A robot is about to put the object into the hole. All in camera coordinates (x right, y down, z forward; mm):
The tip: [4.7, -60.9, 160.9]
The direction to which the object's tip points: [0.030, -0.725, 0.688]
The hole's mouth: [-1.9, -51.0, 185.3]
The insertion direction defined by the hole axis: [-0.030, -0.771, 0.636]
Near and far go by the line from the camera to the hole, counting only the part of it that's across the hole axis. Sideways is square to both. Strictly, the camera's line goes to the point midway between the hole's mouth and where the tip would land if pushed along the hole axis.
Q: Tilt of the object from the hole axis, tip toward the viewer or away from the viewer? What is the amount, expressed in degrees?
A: away, 4 deg
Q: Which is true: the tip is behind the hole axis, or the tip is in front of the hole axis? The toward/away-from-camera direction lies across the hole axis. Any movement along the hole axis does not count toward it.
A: in front
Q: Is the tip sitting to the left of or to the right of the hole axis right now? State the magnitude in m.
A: right, 0.0078 m
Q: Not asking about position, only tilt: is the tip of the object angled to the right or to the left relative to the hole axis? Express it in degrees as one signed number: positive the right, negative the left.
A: 3
